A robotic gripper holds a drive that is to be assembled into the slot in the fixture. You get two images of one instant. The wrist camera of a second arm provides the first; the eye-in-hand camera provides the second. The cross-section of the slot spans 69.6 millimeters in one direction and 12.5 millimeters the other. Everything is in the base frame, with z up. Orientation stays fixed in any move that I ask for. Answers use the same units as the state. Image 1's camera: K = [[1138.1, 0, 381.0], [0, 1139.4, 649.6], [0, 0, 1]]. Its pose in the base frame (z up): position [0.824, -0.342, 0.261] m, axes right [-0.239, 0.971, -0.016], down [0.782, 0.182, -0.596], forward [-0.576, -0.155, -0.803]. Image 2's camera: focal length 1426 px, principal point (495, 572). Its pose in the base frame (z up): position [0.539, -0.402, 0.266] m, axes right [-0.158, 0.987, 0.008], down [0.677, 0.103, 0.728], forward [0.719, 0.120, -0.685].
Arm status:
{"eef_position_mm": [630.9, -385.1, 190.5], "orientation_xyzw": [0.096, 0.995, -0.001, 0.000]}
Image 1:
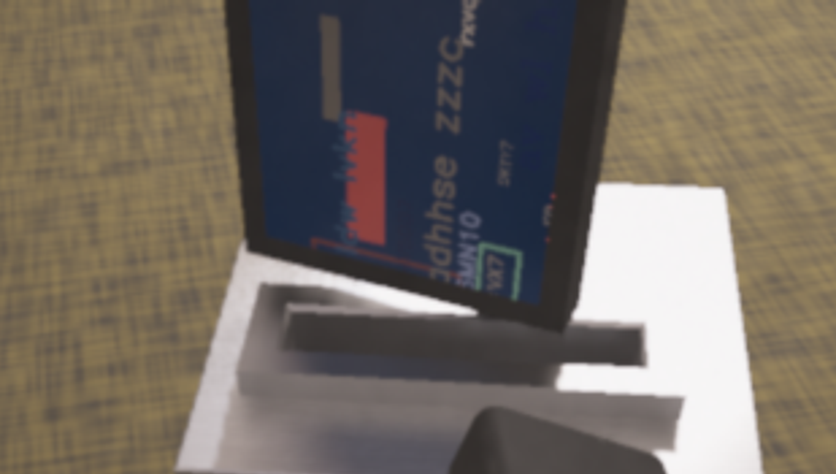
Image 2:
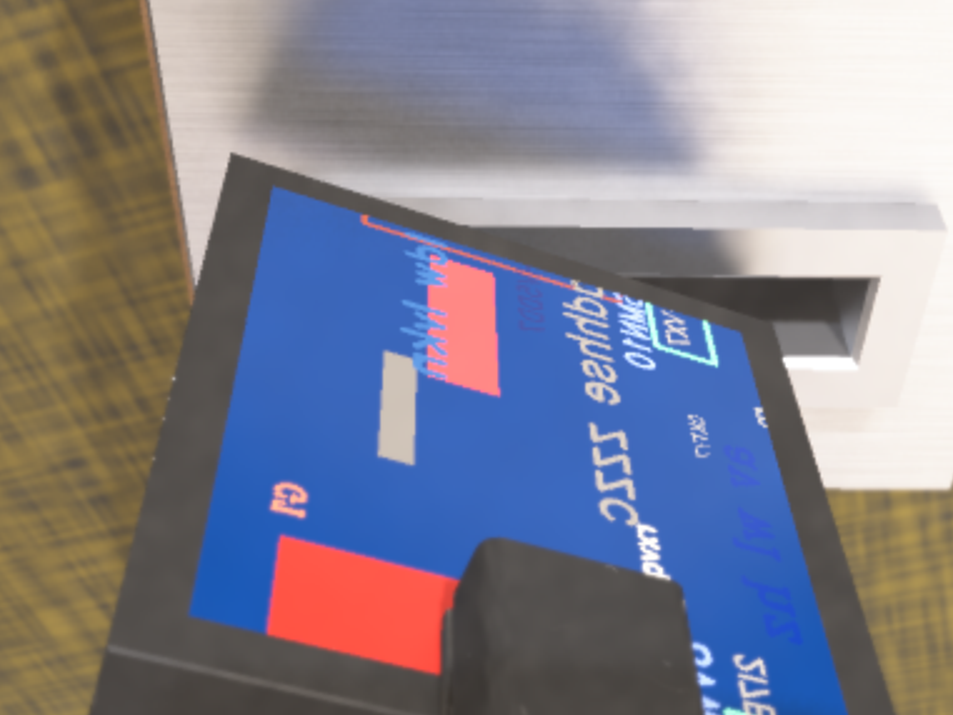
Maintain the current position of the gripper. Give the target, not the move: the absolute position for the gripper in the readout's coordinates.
[630.9, -385.1, 190.5]
